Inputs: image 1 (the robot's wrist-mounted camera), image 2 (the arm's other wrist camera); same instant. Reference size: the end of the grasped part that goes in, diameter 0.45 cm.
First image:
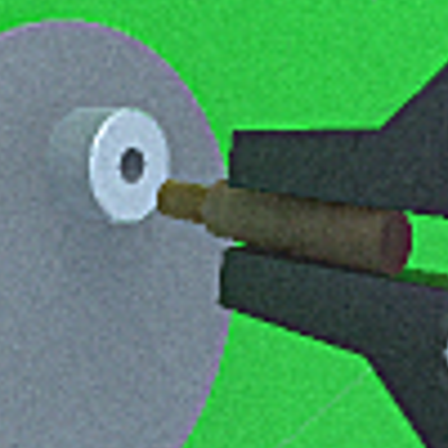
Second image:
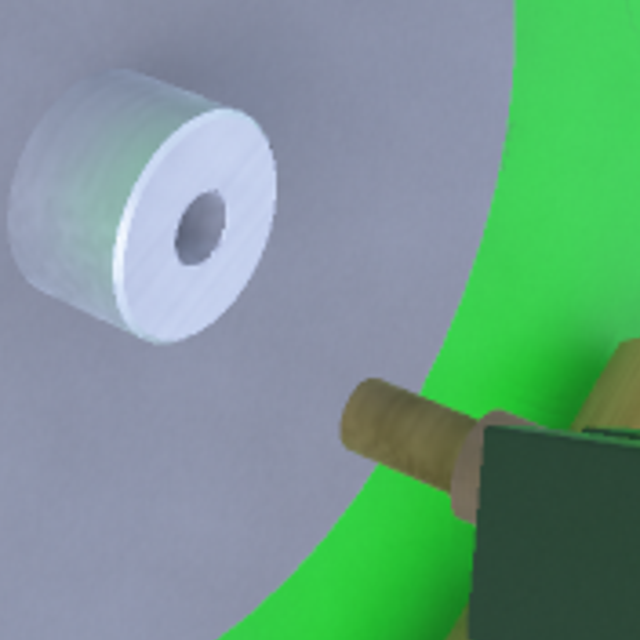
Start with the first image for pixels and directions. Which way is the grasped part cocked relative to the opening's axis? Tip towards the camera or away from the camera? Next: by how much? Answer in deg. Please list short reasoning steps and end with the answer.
If it were straight, the grasped part would be seen about 48° from end-on
It's seen about 49° from end-on
Its rear end leans 49 - 48 = 1° away from the camera, so its tip points towards the camera
Answer: 1° towards
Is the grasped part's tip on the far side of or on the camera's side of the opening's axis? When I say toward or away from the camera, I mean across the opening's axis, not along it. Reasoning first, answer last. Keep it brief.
The first image: tip at (167, 197), opening at (132, 165)
The second image: tip at (360, 412), opening at (202, 229)
Let g be the gap along the axis, d the offset away from the first image's camera, and s the offset downward in the first image
s ≈ 3.5 mm
In the first image it looks 4.5 mm out along the axis: 0.72 g + 0.7 d - 0.01 s = 4.5
In the second image it looks 6.2 mm across the axis (down is positive): -1.0 d - 0.08 s = 6.2
Solving: g = 12.6 mm, d = -6.5 mm
Answer: Camera's side
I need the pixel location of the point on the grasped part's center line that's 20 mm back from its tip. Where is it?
(307, 224)
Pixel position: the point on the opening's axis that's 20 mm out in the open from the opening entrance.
(252, 177)
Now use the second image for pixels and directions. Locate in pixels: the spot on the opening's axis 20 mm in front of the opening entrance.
(475, 346)
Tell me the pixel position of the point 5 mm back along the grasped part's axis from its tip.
(433, 443)
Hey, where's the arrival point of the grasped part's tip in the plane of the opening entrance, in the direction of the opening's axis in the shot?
(197, 336)
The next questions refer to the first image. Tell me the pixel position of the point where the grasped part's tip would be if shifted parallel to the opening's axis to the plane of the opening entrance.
(95, 189)
